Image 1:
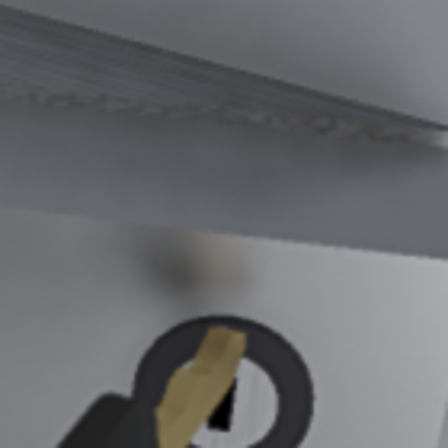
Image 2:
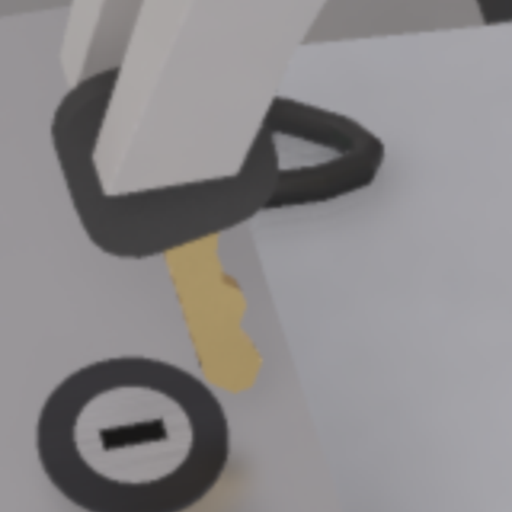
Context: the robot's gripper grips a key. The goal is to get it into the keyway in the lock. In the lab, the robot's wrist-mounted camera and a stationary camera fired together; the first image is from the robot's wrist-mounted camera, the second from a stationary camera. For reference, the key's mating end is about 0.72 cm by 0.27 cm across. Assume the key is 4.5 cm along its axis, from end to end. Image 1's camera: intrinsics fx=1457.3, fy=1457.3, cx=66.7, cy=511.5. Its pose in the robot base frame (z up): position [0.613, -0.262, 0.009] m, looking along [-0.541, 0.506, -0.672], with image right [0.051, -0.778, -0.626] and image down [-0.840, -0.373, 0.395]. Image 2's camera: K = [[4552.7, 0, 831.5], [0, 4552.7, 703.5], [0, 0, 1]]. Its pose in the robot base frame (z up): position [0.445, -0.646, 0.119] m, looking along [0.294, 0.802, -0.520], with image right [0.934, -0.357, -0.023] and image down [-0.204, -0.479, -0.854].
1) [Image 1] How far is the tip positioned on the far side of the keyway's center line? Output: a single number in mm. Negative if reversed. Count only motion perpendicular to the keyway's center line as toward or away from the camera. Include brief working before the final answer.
Image 1: tip at (233, 338), keyway at (221, 403)
Image 2: tip at (240, 383), keyway at (133, 434)
Let g be the gap along the axis, d the offset away from image 1's camera, and s the offset to the right in image 1
s ≈ 0.0 mm
In image 1 it looks -7.3 mm out along the axis: 0.47 g + 0.88 d = -7.3
In image 2 it looks 6.4 mm out along the axis: 0.56 g - 0.19 d - 0.8 s = 6.4
Solving: g = 7.3 mm, d = -12.2 mm
Answer: -12.2
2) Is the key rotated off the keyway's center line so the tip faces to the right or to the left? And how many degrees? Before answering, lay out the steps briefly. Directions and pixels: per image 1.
Tip at (233, 338)
20 mm back along its center line: (154, 443)
If it were straight, that would be at (218, 424)
The difference has a component of 60.0 px to the left
At about 9.92 px/mm, that's 60.0 / 9.92 = 6.0 mm
Its back end leans asin(6.0 / 20) = 17° that way, so its tip points to the right
Answer: right, 17°
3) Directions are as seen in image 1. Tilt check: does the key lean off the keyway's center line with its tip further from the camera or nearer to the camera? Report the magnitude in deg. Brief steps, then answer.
Tip at (233, 338)
20 mm back along its center line: (154, 443)
If it were straight, that would be at (218, 424)
The difference has a component of 36.4 px further from the camera
At about 8.62 px/mm, that's 36.4 / 8.62 = 4.2 mm
Its back end leans asin(4.2 / 20) = 12° that way, so its tip points nearer to the camera
Answer: nearer, 12°
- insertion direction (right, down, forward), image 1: [0.17, -0.53, 0.83]
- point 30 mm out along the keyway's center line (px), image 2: (138, 279)
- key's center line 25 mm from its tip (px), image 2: (186, 214)
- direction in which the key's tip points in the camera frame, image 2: [0.15, 0.70, 0.70]
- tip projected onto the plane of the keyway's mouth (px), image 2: (237, 419)
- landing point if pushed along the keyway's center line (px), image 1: (238, 311)
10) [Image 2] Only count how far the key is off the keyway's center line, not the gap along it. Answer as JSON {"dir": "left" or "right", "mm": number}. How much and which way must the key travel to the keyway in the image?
{"dir": "left", "mm": 11.8}
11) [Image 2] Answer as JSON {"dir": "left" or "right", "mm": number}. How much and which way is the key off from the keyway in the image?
{"dir": "right", "mm": 11.8}
